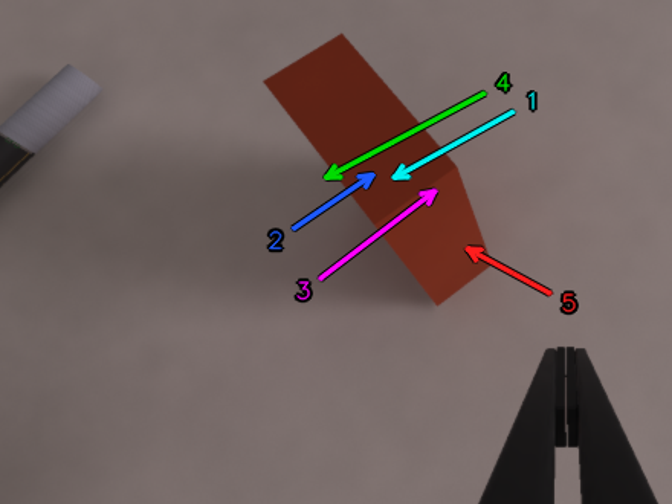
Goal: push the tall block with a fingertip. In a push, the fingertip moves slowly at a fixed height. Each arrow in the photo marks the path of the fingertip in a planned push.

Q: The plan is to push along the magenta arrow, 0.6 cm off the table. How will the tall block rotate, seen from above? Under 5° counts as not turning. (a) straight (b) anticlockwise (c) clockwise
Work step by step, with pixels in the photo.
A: The push goes from (320, 278) to (434, 191).
In the photo, it goes mostly right.
The center of mass is at (395, 187). Projected to the push's height, it's at (419, 226).
The push's line passes above the center of mass.
Pushing right, above the center of mass, turns it clockwise.
Answer: c
